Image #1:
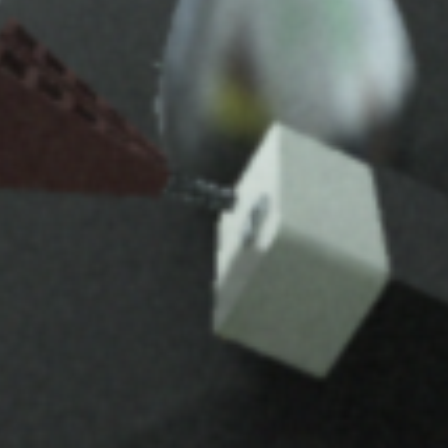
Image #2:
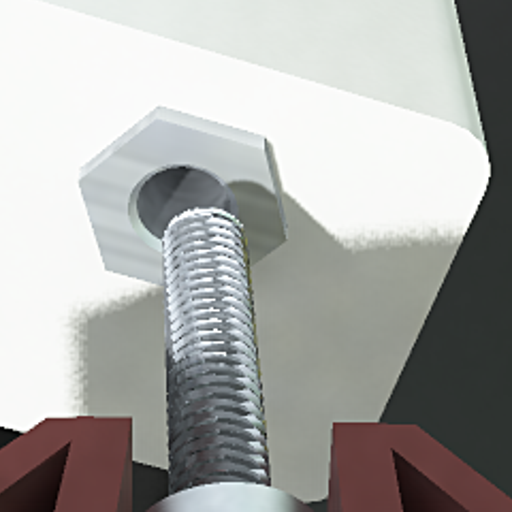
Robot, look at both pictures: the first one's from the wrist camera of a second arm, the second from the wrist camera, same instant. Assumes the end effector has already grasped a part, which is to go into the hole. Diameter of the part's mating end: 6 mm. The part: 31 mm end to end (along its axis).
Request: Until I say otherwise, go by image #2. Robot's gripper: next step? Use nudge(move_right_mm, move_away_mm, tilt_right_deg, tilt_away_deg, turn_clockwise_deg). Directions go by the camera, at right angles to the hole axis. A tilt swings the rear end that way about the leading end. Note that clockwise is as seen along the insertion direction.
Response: nudge(-1.8, 2.8, -6, -5, 0)
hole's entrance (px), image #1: (251, 219)
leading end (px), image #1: (234, 203)
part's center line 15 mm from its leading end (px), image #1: (184, 187)
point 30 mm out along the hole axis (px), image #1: (154, 176)
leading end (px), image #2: (204, 238)
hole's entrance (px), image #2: (183, 211)
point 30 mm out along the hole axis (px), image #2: (143, 509)
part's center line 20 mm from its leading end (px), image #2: (218, 461)
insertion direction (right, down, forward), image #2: [0.02, -0.42, 0.91]
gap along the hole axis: 7.1 mm
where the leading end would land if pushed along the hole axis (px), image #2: (210, 183)
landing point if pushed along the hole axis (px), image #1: (256, 213)
